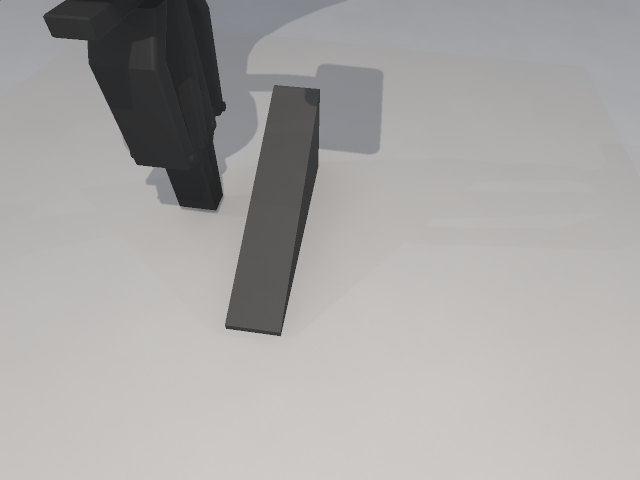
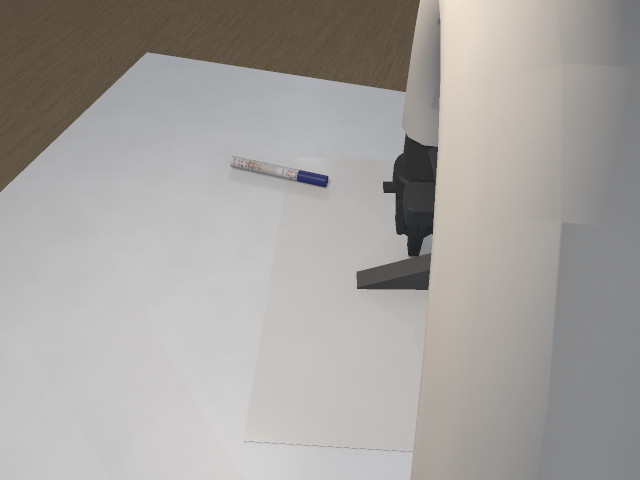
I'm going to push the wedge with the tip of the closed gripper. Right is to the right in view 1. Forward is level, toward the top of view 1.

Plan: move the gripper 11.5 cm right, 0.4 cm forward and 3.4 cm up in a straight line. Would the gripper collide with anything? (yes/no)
yes
